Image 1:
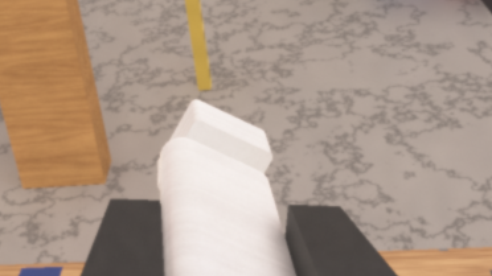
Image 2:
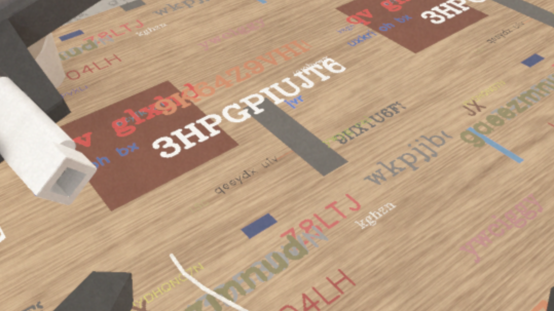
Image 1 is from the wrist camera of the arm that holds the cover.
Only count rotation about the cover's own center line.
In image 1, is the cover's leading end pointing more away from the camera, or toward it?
Away
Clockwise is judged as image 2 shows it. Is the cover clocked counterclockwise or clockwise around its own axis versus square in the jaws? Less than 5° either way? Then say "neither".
Counterclockwise
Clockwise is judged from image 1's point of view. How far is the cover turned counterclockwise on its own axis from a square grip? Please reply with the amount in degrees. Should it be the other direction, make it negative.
-25
